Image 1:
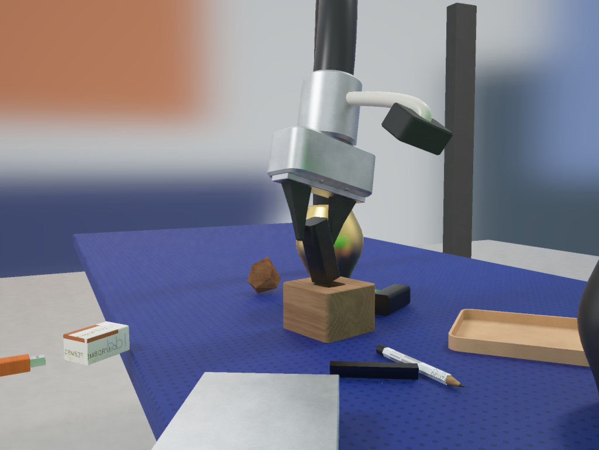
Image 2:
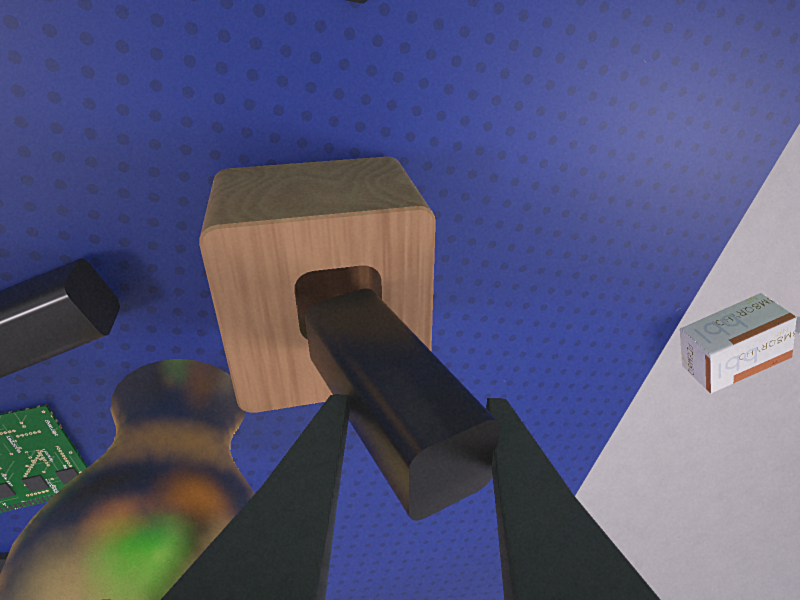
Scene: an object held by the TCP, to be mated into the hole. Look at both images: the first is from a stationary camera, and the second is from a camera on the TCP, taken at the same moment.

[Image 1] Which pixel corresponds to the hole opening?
(329, 284)
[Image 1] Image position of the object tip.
(325, 278)
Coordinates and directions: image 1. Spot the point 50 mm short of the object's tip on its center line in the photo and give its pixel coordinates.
(315, 233)
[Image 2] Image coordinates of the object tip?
(343, 326)
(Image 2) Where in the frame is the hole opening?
(340, 305)
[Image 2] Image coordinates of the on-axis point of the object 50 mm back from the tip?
(425, 432)
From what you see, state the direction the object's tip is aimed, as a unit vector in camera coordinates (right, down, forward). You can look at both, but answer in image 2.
[-0.48, -0.46, 0.75]
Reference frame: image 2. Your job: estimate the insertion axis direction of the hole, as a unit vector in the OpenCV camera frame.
[-0.22, -0.52, 0.83]
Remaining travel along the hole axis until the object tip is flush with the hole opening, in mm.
4.8 mm
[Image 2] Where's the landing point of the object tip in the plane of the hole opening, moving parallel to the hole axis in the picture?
(341, 318)
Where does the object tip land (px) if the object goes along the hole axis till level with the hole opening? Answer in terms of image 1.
(325, 283)
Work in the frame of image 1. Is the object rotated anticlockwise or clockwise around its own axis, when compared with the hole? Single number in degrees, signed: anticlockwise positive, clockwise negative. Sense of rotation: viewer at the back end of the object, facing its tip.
0.0
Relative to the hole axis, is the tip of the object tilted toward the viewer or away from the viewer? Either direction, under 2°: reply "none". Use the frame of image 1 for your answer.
away
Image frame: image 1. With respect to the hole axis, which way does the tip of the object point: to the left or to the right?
right
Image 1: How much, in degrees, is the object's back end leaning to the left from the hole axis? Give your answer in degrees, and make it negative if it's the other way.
11.7
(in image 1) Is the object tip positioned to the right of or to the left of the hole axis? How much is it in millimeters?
left, 3.5 mm
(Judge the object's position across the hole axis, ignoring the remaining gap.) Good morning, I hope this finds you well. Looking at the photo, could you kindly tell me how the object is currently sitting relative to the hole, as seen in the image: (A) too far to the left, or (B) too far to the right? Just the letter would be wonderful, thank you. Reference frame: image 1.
A
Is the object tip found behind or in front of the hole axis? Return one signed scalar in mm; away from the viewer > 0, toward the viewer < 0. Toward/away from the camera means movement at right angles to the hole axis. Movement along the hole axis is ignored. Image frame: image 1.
3.7
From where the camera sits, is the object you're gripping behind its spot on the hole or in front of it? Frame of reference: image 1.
Behind
